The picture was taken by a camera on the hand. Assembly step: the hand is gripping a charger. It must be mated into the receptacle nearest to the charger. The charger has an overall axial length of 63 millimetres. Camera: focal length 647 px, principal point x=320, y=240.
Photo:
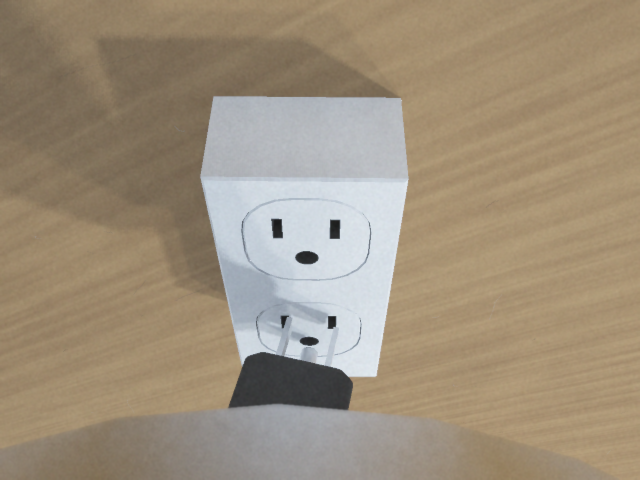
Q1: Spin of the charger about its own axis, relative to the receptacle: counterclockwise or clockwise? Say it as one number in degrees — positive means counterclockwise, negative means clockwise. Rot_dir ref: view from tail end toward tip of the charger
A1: -3

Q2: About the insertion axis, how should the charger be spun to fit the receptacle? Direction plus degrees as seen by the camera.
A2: CCW 3°

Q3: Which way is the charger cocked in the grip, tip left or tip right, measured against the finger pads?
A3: right

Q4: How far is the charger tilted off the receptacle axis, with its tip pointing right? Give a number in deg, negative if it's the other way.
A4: 12

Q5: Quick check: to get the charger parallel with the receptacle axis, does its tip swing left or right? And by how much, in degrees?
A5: 12 degrees left

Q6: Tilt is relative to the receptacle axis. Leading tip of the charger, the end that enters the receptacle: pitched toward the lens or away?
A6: Away

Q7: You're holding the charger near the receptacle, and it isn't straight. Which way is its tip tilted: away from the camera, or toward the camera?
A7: away
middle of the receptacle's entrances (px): x=308, y=331
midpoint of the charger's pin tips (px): x=311, y=339
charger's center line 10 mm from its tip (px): x=303, y=369
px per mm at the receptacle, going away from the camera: 1.7
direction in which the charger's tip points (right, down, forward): [0.21, -0.70, 0.68]
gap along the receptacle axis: 2 mm
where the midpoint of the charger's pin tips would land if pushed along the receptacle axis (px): x=311, y=331
